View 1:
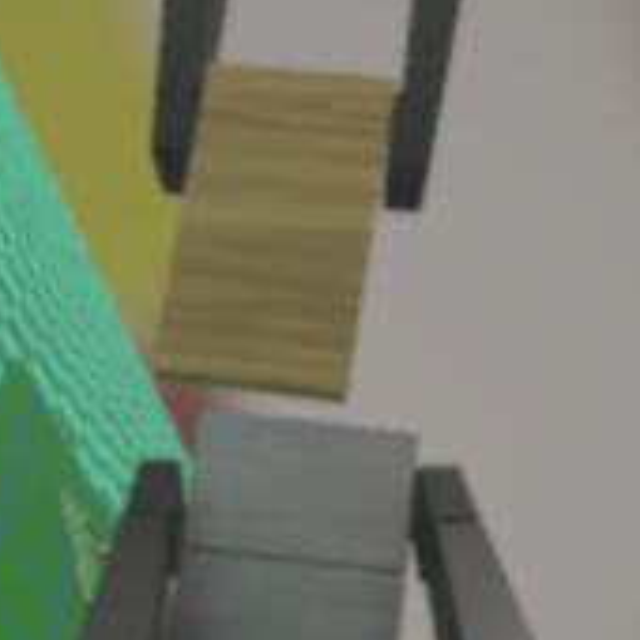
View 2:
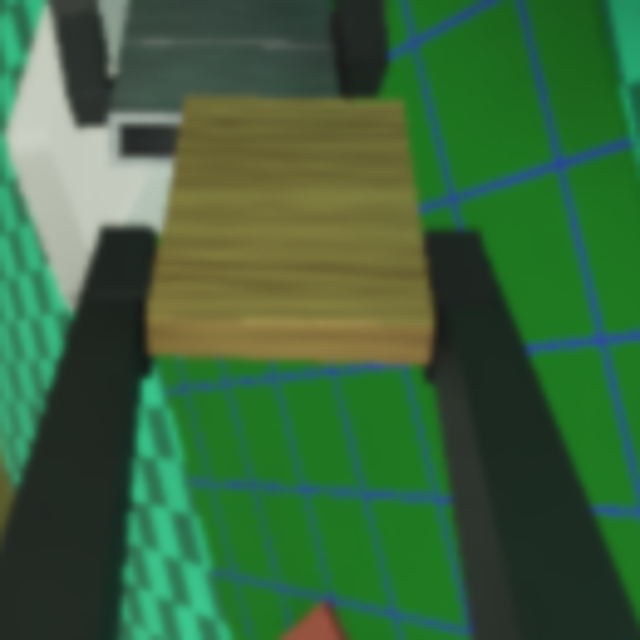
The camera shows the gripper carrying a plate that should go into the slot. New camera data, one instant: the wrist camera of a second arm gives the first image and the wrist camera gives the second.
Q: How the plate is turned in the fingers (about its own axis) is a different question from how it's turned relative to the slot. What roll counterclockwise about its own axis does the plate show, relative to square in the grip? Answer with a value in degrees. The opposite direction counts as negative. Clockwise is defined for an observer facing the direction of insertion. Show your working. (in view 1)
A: Across its tip, its midline runs from x=153, y=373 to x=346, y=399
Square in the fingers, that would run from x=153, y=373 to x=346, y=399
So it's rolled about 0°
So: 0
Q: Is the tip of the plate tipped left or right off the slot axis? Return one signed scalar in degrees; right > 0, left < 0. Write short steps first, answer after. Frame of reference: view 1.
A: Tip at x=249, y=386
50 mm back along its center line: x=295, y=120
If it were straight, that would be at x=286, y=130
The difference has a component of 8.6 px right
At about 5.55 px/mm, that's 8.6 / 5.55 = 1.5 mm
Its tail end leans asin(1.5 / 50) = 2° that way, so its tip points left
So: -2
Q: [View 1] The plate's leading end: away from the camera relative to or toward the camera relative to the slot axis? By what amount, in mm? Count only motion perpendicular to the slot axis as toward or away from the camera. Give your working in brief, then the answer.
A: View 1: tip at x=249, y=386, slot at x=309, y=429
View 2: tip at x=292, y=114, slot at x=224, y=143
Let g be the gap along the axis, d the offset away from view 1's camera, and s the offset to the right in view 1
s ≈ -11.3 mm
In view 1 it looks 5.9 mm out along the axis: 0.94 g - 0.35 d - 0.01 s = 5.9
In view 2 it looks -4.8 mm out along the axis: 0.52 g + 0.85 d + 0.1 s = -4.8
Solving: g = 3.7 mm, d = -6.6 mm
So: Toward, 6.6 mm
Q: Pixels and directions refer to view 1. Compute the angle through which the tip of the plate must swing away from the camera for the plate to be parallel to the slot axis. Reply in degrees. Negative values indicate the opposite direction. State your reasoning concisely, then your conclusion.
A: Tip at x=249, y=386
50 mm back along its center line: x=295, y=120
If it were straight, that would be at x=286, y=130
The difference has a component of 11.9 px toward the camera
At about 3.75 px/mm, that's 11.9 / 3.75 = 3.2 mm
Its tail end leans asin(3.2 / 50) = 4° that way, so its tip points away from the camera
So: -4
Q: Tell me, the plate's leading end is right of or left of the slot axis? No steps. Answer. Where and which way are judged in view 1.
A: Left
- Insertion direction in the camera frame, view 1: [-0.13, 0.97, -0.22]
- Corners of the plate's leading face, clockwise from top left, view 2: x=185, y=94, x=402, y=100, x=398, y=134, x=186, y=128
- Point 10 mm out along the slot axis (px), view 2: x=223, y=177
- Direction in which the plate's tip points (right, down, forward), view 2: [0.05, -0.62, 0.78]
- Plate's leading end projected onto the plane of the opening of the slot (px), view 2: x=292, y=102
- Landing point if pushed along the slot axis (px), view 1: x=246, y=406
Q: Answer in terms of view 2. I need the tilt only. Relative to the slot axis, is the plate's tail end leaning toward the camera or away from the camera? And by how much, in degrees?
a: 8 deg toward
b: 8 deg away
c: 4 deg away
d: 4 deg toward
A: d
